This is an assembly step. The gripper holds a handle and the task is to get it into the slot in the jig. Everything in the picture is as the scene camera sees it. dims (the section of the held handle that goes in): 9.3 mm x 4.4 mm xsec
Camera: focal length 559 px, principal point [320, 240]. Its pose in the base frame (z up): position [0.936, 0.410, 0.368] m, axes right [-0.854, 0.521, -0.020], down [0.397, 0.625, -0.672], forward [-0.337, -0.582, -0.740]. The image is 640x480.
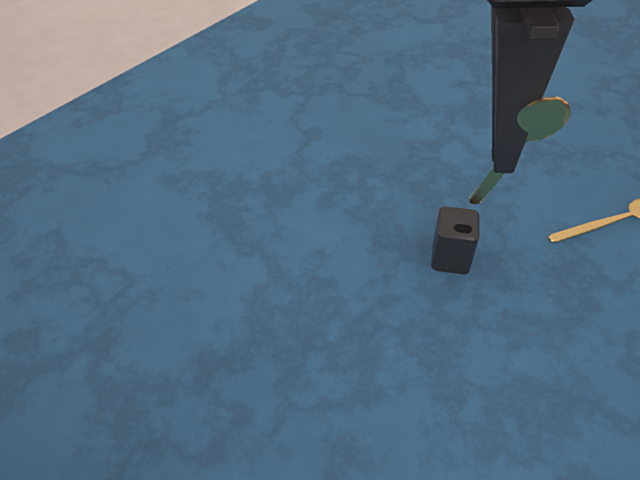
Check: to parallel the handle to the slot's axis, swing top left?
Yes

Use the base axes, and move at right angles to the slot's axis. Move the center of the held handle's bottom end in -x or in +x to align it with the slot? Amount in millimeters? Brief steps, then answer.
Move right ≈ -2.6 mm, along [-0.63, 0.78, 0.00]
Move away from the camera ≈ -0.9 mm, along [-0.78, -0.63, 0.00]
x: -2.6 × -0.63 + -0.9 × -0.78 = 2.3 mm
Answer: +x, 2.3 mm

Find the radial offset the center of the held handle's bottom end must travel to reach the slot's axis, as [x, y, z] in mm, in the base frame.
[2.3, -1.4, 0.0]

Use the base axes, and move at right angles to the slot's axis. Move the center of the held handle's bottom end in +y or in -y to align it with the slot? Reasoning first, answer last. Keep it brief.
Move right ≈ -2.6 mm, along [-0.63, 0.78, 0.00]
Move away from the camera ≈ -0.9 mm, along [-0.78, -0.63, 0.00]
y: -2.6 × 0.78 + -0.9 × -0.63 = -1.5 mm
Answer: -y

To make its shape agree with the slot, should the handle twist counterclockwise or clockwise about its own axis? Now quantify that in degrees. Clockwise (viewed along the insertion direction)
Can't tell exactly from this view: somewhere between 9° clockwise and 19° counterclockwise. I'd look again from closer, or from another side.

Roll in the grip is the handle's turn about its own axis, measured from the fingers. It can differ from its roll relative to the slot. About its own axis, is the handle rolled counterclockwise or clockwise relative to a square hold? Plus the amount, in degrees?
Hard to tell from this view: somewhere between 6° clockwise and 22° counterclockwise. A closer look or another angle would help.

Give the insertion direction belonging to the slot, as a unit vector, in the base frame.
[0.00, 0.00, -1.00]

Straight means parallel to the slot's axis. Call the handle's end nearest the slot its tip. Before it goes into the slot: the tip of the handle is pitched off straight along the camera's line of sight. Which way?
Away from the lens

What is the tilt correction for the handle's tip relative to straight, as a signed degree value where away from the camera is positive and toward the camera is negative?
-17°

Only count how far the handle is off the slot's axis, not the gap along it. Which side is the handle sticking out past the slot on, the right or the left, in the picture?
right
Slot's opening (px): [462, 228]
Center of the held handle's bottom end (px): [472, 202]
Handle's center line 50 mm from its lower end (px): [499, 170]
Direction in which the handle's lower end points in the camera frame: [-0.11, 0.38, 0.92]
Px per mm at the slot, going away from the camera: 0.9
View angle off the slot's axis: 45°
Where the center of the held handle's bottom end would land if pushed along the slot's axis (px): [466, 228]
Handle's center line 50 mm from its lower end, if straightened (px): [486, 150]
